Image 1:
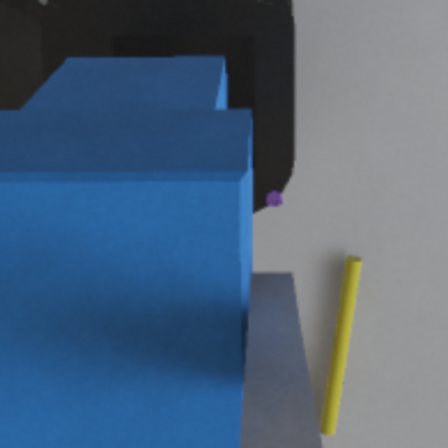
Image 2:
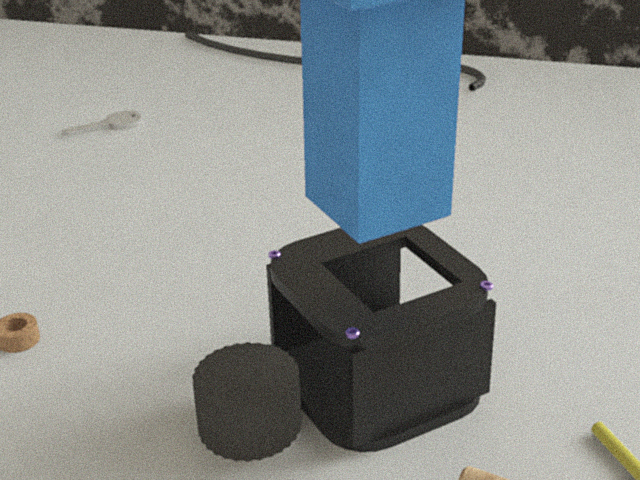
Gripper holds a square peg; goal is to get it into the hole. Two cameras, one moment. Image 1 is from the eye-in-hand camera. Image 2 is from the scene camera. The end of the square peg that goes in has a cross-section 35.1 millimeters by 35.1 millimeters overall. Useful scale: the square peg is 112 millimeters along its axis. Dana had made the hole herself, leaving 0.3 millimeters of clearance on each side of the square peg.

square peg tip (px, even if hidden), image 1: [150, 131]
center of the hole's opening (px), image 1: [184, 105]
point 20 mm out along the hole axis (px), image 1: [177, 124]
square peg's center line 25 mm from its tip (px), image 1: [137, 162]
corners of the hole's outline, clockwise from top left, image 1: [110, 35], [254, 35], [255, 172], [116, 173]
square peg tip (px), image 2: [376, 208]
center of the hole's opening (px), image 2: [390, 272]
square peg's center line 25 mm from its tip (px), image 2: [378, 140]
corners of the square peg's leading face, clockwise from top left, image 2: [310, 200], [392, 177], [446, 217], [359, 243]
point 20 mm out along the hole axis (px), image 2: [391, 222]
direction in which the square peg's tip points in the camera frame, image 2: [0.02, 0.86, 0.52]
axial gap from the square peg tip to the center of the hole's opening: 26.8 mm
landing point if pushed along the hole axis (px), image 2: [376, 276]
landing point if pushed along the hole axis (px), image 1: [162, 104]

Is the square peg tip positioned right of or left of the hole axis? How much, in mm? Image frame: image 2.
4.8 mm left

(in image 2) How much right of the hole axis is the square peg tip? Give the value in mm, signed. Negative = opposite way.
-4.8

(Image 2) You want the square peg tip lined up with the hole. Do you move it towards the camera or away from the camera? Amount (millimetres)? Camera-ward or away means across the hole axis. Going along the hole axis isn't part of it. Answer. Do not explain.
2.8 mm away
